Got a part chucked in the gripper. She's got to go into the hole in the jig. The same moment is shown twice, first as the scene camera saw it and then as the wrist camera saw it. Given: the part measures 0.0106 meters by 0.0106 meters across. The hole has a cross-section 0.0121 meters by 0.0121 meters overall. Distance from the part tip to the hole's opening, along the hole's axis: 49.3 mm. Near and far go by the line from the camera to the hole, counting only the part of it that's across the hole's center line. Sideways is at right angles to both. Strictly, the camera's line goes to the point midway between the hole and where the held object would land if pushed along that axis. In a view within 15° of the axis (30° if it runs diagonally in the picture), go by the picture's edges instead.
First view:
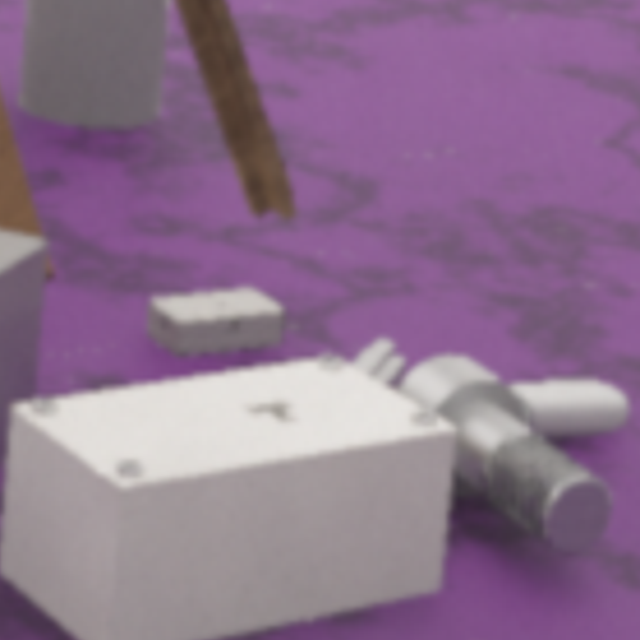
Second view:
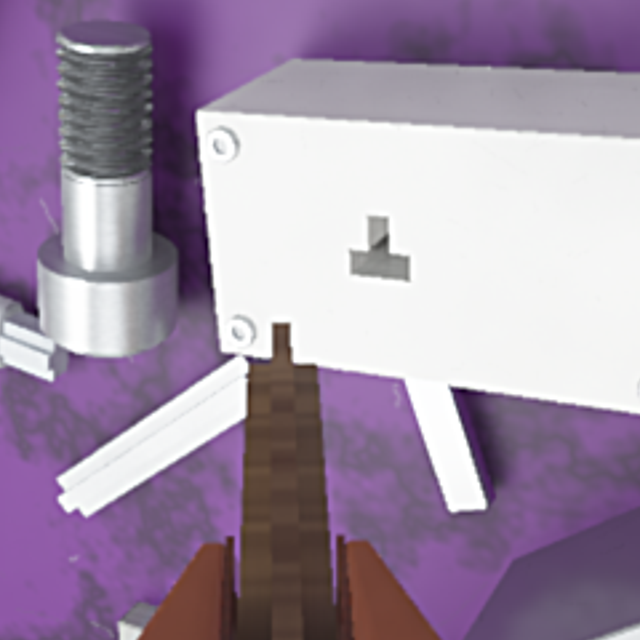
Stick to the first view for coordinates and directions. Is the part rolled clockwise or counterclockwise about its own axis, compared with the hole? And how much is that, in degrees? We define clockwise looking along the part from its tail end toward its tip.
Clockwise, 3°
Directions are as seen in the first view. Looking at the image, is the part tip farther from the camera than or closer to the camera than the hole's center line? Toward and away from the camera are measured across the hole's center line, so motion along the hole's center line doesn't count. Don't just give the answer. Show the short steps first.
The first view: tip at (280, 210), hole at (277, 413)
The second view: tip at (282, 353), hole at (378, 247)
Let g be the gap along the axis, d the offset away from the first view's camera, and s the offset to the right in the first view
s ≈ -3.5 mm
In the first view it looks 44.3 mm out along the axis: 0.93 g + 0.36 d = 44.3
In the second view it looks 20.9 mm out along the axis: 0.52 g + 0.84 d + 0.16 s = 20.9
Solving: g = 49.6 mm, d = -5.2 mm
So: Closer
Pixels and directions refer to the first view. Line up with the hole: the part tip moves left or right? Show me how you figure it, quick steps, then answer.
Tip at (280, 210), hole at (277, 413)
Gap along the axis ≈ 49.3 mm
Pushed straight in, it lands at (261, 419)
Its miss has a component of 15.1 px left
Scale that way ≈ 4.34 px/mm
Offset = 15.1 / 4.34 = 3.5 mm
So: Right
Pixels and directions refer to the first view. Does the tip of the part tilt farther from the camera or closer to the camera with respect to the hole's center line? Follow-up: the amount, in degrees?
Farther, 18°
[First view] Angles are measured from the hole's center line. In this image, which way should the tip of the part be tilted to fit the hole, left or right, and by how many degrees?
Left, 21 degrees
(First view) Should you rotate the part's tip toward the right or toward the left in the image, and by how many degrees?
Toward the left, 21°
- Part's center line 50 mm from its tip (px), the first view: (215, 24)
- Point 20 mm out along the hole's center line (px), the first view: (285, 329)
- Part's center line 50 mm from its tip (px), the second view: (285, 528)
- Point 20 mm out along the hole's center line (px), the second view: (331, 289)
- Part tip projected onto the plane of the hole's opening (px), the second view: (409, 239)
